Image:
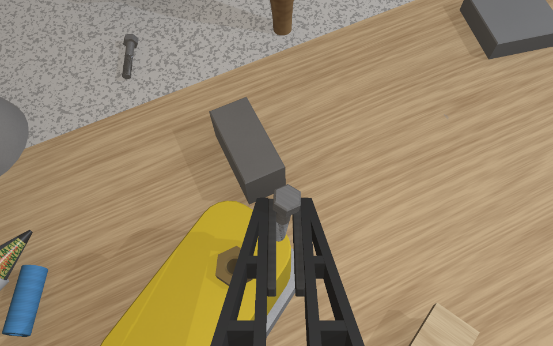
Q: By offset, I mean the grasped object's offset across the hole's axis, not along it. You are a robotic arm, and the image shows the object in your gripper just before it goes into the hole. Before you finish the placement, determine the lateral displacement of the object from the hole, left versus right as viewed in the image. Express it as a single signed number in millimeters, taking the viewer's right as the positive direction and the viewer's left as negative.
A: +17.6 mm
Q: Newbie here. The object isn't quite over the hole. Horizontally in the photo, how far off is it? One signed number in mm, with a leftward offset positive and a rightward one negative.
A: -17.6 mm
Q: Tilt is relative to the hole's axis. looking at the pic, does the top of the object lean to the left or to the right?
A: right
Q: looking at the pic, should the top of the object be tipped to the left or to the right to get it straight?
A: left
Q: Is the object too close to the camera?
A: No.
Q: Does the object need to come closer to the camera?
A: Yes.
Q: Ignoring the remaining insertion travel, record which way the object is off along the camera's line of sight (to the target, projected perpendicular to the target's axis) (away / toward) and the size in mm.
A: Away, 3.5 mm
